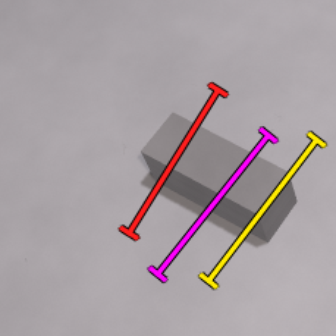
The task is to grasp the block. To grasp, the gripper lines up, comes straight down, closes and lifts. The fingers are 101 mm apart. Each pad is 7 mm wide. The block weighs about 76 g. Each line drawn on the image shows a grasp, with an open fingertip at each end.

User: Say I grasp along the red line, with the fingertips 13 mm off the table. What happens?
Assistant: It's held firmly, and lifts cleanly.
